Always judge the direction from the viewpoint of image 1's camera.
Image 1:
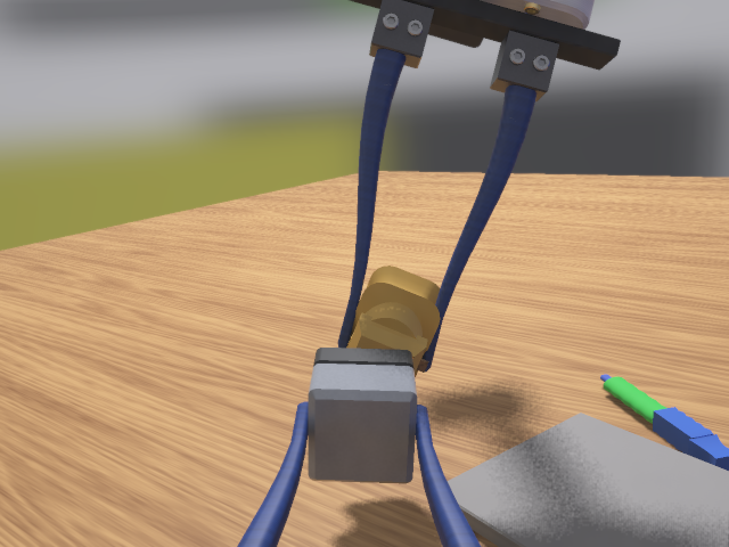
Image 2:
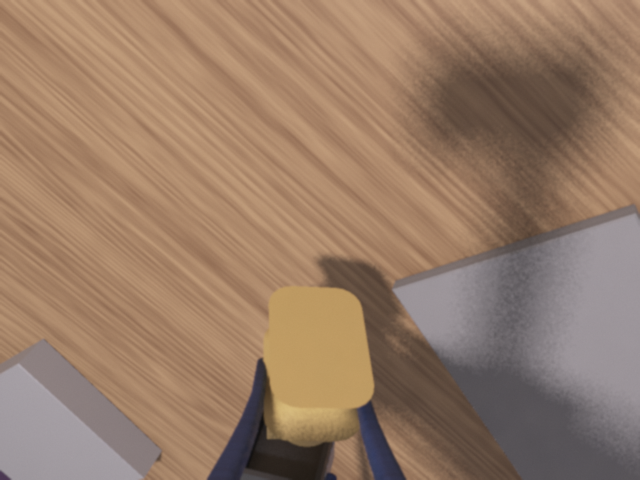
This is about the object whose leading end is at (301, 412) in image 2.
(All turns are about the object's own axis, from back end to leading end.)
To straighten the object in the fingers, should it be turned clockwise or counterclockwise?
Counterclockwise
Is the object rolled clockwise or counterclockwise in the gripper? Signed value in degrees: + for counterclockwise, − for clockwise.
-5
